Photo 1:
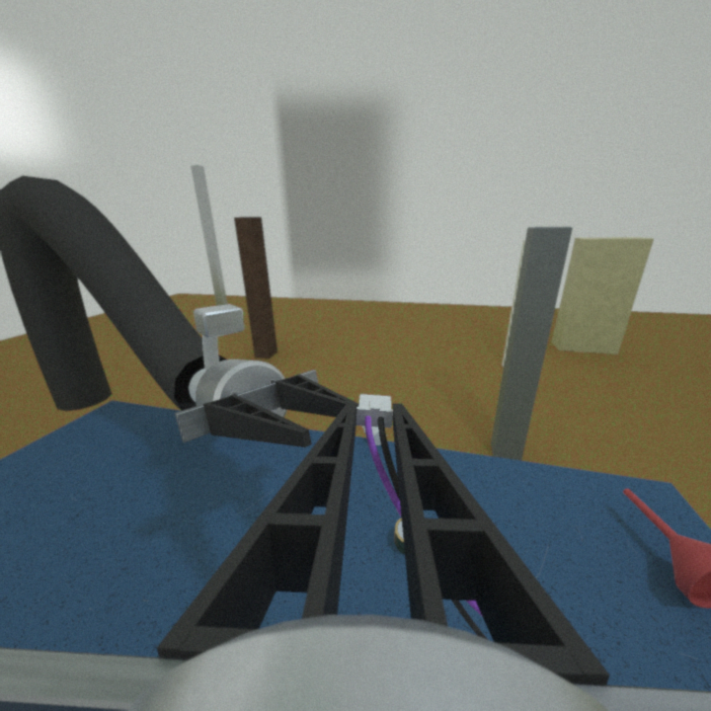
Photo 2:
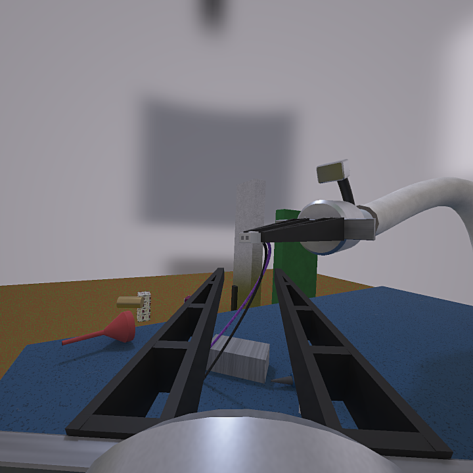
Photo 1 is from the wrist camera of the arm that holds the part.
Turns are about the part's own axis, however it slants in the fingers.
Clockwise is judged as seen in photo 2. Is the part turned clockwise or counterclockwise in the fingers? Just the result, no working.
counterclockwise
